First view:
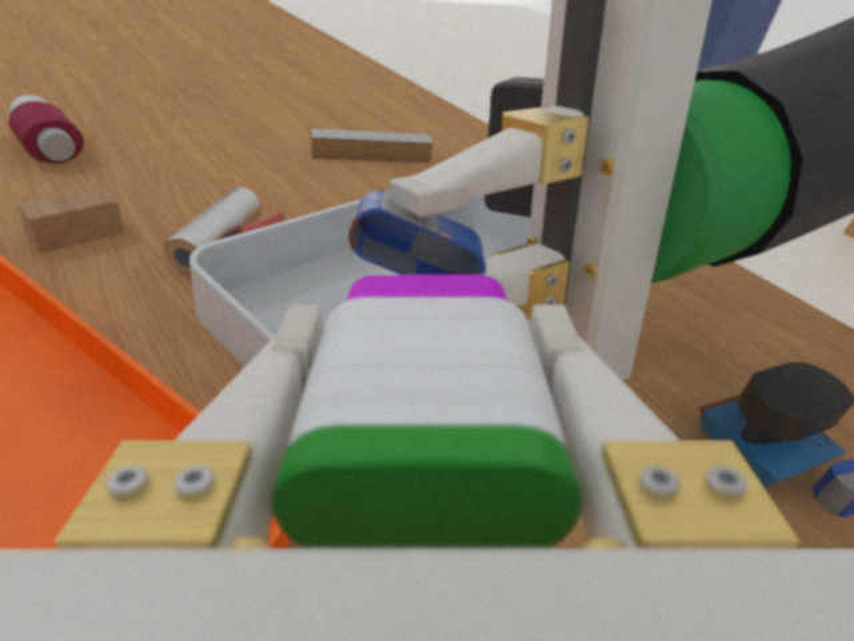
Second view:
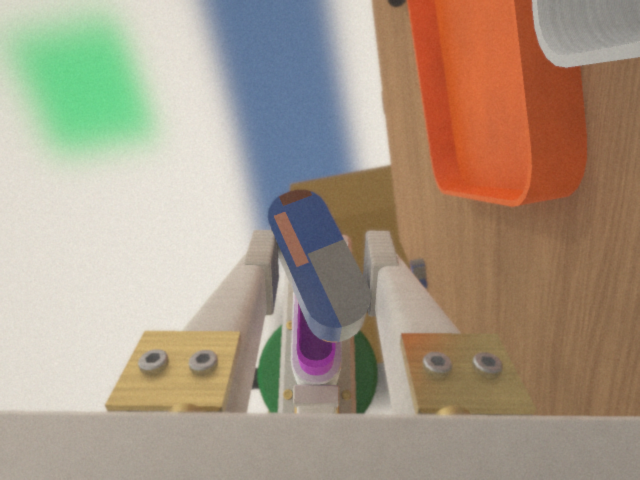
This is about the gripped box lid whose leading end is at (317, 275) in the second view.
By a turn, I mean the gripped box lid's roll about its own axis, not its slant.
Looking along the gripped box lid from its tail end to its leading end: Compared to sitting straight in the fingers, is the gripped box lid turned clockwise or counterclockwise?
counterclockwise
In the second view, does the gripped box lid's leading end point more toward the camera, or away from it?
away
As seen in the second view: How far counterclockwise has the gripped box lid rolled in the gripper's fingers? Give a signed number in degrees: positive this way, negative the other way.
24
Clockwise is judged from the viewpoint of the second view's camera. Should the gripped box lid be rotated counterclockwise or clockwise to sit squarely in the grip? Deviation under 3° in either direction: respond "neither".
clockwise
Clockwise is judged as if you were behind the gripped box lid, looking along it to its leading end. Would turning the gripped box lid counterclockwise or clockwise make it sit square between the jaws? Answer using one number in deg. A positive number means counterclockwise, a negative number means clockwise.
-24
